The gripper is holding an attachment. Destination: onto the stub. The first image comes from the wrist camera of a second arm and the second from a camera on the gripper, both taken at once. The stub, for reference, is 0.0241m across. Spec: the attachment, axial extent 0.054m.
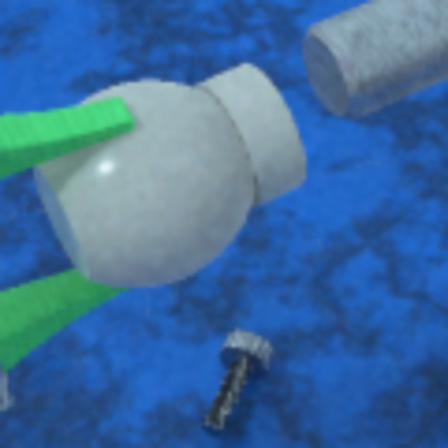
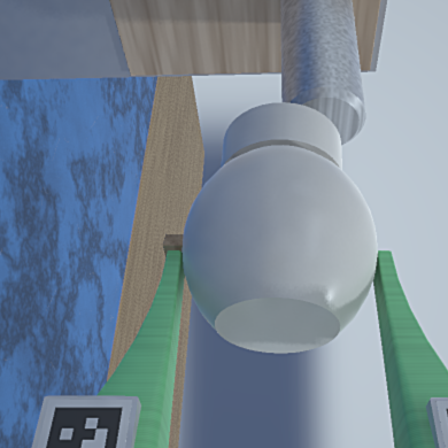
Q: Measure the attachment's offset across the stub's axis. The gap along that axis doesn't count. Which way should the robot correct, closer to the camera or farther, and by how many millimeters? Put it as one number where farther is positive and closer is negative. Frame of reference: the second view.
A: +5.0 mm

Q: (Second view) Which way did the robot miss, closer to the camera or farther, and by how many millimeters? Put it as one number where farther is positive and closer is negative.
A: -5.0 mm

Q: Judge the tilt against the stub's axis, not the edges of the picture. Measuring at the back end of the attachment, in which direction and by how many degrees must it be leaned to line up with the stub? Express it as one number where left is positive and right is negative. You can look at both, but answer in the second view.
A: -2°

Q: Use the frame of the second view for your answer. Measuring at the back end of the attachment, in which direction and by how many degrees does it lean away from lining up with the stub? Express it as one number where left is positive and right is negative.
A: +2°

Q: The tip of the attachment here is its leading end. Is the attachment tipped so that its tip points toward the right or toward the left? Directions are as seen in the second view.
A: Its tip points toward the right.

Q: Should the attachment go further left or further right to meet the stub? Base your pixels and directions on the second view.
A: right

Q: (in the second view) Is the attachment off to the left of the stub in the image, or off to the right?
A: It's off to the left.

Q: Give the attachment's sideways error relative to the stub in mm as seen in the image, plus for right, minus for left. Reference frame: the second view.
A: -11.9 mm
